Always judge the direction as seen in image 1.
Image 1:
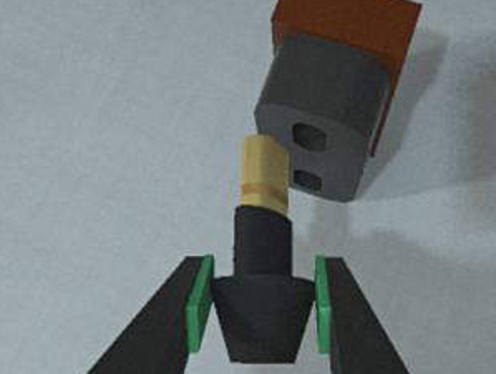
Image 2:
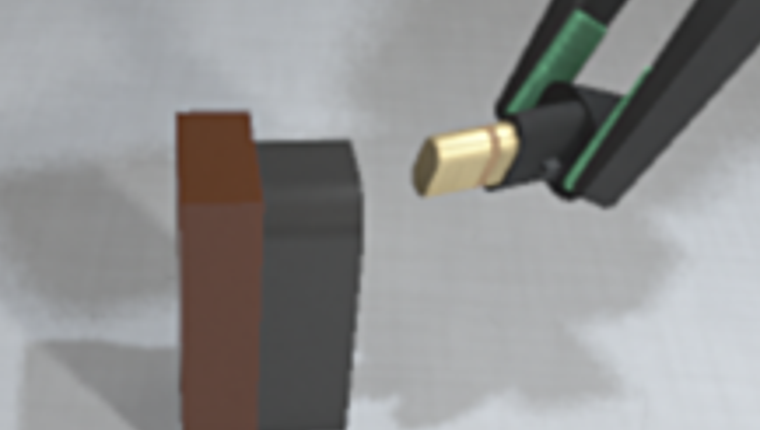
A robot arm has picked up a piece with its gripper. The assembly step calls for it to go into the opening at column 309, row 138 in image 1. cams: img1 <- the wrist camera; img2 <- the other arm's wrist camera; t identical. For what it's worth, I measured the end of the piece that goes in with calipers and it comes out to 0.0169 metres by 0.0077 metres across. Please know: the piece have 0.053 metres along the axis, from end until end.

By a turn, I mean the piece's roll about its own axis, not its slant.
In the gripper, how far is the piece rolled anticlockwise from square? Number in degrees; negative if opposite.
22

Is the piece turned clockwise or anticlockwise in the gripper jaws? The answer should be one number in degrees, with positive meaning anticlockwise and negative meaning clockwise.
22
